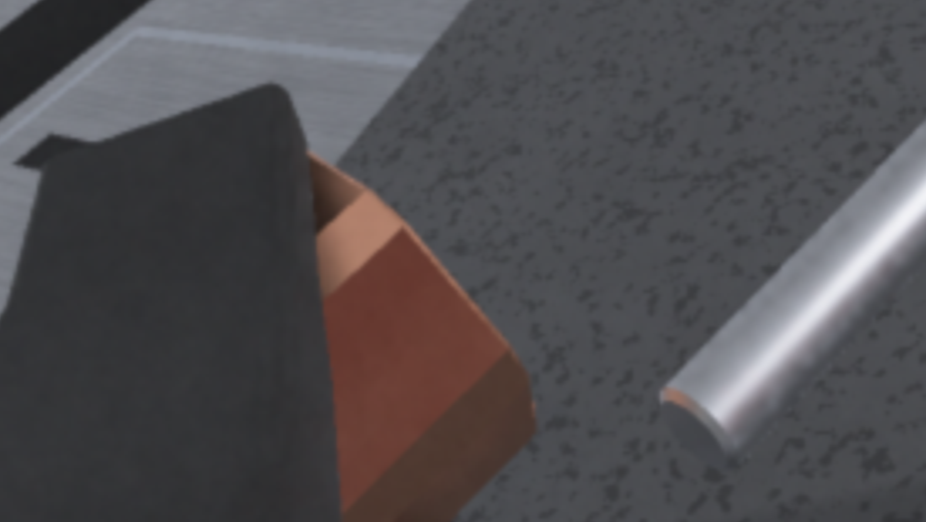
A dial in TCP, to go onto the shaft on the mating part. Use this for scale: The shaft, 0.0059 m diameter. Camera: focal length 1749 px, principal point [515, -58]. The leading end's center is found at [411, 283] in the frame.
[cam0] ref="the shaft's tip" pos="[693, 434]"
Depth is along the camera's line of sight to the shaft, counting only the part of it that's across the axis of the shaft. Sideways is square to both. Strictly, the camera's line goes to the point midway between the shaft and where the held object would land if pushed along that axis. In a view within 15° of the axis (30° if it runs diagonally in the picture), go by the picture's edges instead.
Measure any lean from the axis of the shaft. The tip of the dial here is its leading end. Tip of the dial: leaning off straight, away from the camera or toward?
Toward
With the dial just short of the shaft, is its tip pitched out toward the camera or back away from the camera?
Out toward the camera
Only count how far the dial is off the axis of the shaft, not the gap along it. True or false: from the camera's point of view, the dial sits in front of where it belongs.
False
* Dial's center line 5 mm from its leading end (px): [350, 340]
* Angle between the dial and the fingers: 66°
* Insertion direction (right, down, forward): [0.70, -0.56, 0.45]
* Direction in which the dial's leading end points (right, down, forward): [0.70, -0.62, 0.35]
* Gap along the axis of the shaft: 4.1 mm
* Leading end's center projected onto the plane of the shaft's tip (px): [458, 240]
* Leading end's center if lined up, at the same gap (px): [645, 484]
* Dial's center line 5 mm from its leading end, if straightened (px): [350, 337]
